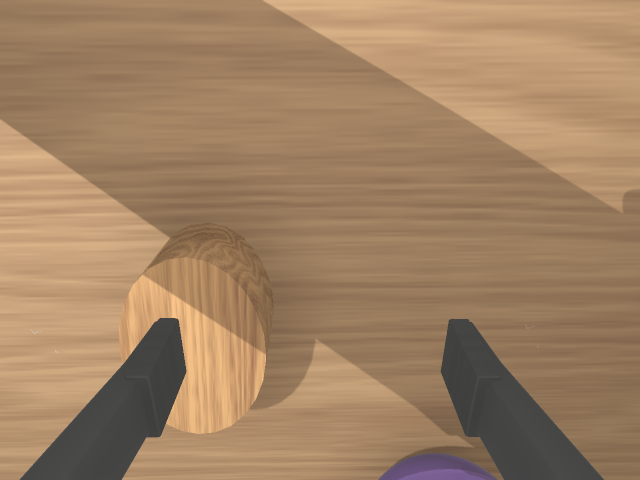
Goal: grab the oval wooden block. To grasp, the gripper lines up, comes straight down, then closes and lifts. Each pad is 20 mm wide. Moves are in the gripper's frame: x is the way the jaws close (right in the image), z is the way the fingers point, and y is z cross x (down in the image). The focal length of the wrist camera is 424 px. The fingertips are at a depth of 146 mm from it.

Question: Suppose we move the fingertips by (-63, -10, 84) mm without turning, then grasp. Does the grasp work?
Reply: No

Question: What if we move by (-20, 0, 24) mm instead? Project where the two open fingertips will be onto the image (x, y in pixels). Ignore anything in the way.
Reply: (149, 307) and (377, 308)

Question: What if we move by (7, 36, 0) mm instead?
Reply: (214, 422) and (451, 422)

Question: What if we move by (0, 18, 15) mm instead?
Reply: (199, 359) and (427, 359)

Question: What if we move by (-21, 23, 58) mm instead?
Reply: (178, 307) and (362, 308)
